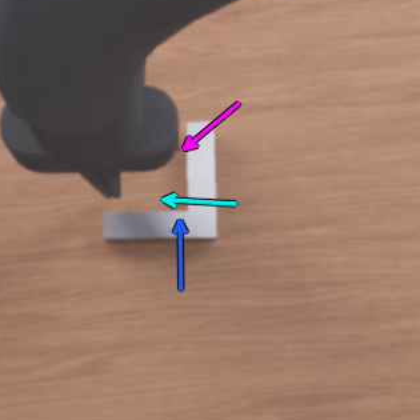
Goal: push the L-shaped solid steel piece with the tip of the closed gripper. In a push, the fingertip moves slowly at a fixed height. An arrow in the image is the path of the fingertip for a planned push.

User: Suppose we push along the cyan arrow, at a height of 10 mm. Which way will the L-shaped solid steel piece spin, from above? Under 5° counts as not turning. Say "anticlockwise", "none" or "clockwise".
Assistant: none
